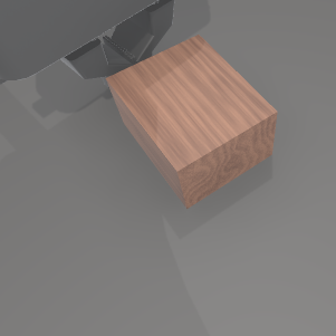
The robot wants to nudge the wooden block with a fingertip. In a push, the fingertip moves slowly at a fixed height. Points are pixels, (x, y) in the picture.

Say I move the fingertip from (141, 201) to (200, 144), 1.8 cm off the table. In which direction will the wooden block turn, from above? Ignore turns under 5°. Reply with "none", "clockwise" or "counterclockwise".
counterclockwise
